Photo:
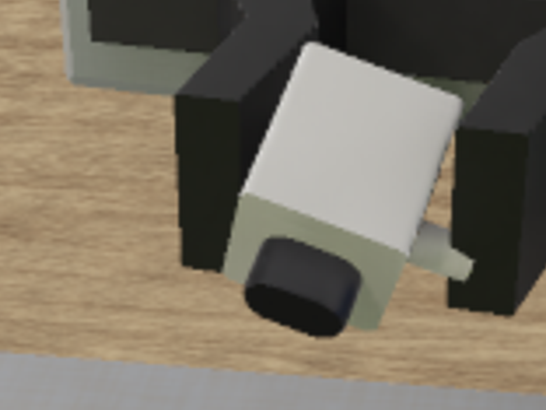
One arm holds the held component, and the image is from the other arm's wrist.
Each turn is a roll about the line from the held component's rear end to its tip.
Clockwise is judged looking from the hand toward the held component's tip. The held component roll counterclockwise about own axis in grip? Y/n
Yes
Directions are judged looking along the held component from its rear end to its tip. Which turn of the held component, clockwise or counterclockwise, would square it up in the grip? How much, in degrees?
19° clockwise
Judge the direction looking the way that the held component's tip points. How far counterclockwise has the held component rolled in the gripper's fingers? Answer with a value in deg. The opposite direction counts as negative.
+19
